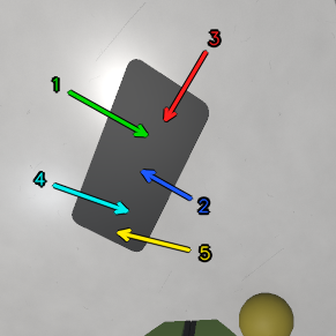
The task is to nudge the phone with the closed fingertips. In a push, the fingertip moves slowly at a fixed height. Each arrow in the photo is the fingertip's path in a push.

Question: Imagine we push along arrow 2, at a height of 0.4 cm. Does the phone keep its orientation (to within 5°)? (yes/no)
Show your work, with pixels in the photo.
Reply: The push goes from [190, 198] to [143, 171].
In the photo, it goes mostly left.
The center of mass is at [137, 167].
The push's line passes through the center of mass.
Pushing left, through the center of mass, slides it with almost no turn.
Answer: yes
